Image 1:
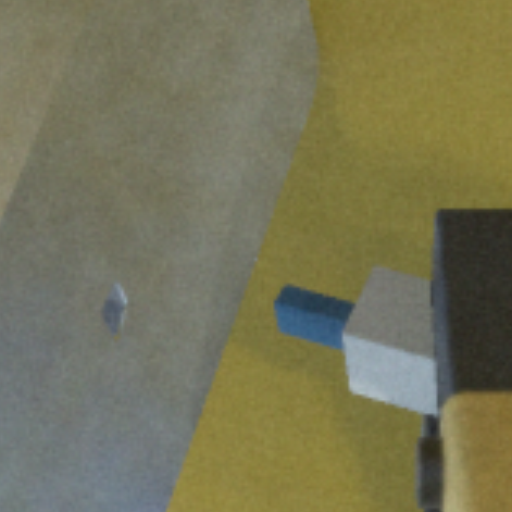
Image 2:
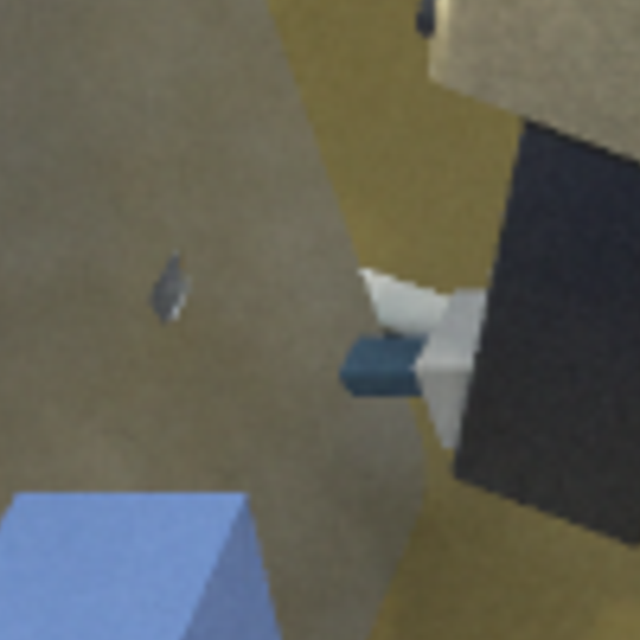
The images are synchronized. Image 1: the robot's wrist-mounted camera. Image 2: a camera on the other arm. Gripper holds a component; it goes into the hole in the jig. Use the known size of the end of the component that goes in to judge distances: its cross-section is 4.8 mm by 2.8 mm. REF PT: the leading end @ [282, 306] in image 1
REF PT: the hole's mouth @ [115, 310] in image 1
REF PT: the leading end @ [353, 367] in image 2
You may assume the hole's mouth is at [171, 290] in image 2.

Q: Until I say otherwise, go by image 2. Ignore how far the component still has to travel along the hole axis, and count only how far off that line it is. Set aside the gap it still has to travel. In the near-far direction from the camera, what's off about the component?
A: It's too far from the camera.

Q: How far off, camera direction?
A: 1.9 mm too far from the camera.

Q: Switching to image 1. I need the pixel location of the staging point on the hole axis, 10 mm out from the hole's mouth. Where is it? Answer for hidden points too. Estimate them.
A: [219, 332]

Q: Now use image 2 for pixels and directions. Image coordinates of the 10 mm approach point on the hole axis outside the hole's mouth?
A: [295, 298]

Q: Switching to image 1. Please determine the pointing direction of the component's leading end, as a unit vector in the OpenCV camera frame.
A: [-0.92, -0.28, 0.27]

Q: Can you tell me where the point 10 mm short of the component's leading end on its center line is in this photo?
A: [385, 335]

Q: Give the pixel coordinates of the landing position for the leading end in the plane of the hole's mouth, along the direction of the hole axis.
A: [139, 276]

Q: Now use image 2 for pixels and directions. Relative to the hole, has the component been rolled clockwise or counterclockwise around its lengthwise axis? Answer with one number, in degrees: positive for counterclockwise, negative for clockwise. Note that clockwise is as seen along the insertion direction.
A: -7

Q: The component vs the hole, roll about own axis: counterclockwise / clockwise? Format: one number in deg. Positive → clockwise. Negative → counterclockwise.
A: 7

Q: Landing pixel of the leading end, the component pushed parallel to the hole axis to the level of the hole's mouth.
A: [180, 356]

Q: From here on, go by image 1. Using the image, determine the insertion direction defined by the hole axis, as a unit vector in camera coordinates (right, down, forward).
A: [-0.95, -0.21, 0.24]

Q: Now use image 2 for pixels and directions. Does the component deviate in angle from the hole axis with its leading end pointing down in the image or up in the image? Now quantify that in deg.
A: 3° down
